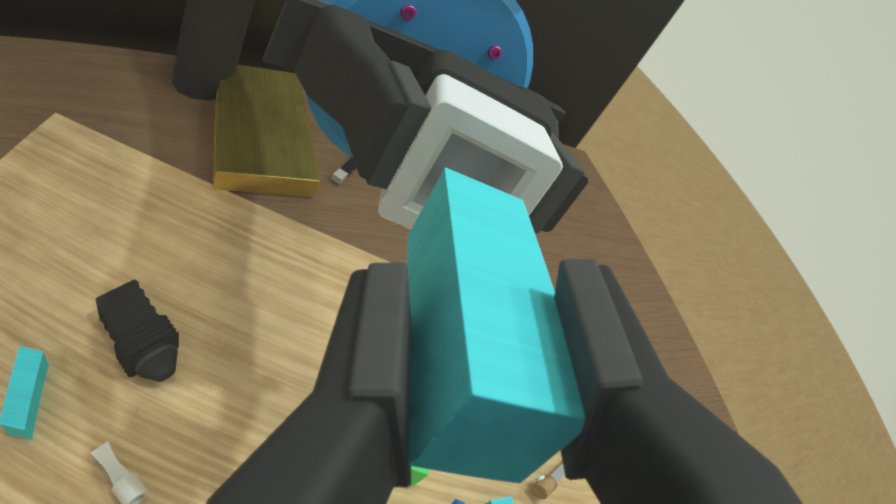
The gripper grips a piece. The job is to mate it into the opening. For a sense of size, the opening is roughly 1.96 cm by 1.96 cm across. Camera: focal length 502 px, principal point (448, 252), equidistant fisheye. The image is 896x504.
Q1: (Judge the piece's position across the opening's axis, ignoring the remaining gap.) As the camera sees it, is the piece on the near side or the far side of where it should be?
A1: the near side
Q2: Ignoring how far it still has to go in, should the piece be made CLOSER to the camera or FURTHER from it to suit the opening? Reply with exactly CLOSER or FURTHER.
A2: FURTHER
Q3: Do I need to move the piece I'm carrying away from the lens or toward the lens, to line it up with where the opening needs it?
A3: I need to move it away from the lens.
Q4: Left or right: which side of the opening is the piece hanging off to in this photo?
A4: left
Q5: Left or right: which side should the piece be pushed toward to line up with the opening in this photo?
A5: right
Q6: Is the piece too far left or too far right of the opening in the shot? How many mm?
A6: Left, 1.7 mm
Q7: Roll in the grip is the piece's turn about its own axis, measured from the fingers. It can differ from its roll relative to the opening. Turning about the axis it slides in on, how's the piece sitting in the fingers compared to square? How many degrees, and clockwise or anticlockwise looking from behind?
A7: 27 degrees clockwise
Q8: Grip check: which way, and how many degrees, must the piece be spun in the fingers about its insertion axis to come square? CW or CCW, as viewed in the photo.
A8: CCW 27°
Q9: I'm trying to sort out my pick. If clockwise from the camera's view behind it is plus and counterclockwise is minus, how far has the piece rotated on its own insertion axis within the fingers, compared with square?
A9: 27°
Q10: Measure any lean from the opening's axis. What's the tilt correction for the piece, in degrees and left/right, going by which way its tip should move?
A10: 2° right
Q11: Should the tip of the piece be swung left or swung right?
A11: It should be swung right.
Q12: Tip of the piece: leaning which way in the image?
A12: Left
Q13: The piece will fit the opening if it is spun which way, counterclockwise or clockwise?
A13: clockwise
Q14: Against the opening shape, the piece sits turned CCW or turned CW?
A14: CCW
